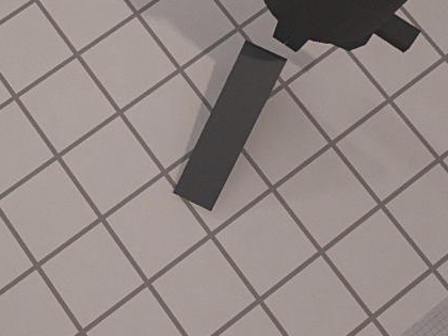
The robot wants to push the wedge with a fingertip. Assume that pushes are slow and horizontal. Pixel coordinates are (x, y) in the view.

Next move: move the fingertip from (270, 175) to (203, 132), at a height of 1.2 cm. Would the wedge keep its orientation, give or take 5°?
No.
